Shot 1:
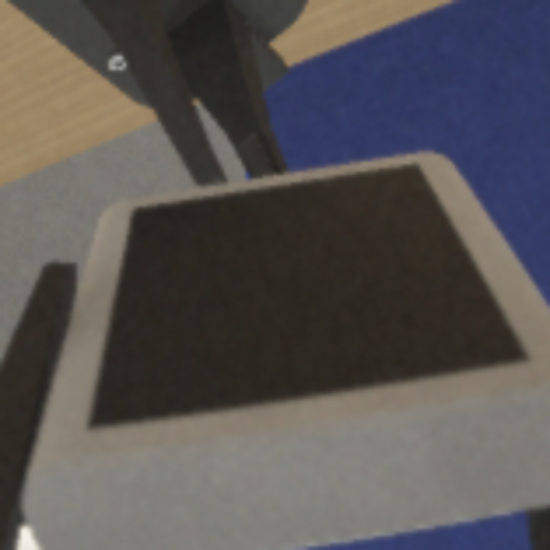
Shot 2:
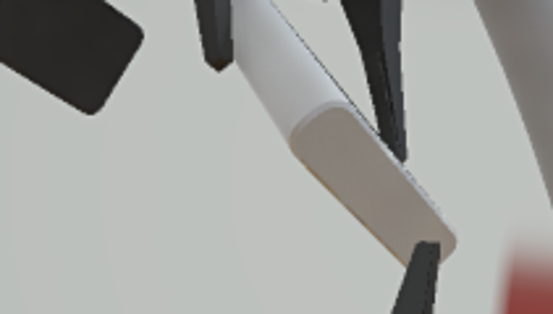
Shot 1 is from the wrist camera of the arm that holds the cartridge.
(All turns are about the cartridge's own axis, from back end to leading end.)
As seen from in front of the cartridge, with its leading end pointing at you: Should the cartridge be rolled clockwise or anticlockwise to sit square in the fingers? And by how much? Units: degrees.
15° anticlockwise
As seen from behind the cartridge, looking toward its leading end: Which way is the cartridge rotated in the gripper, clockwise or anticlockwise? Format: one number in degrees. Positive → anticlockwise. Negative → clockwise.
15
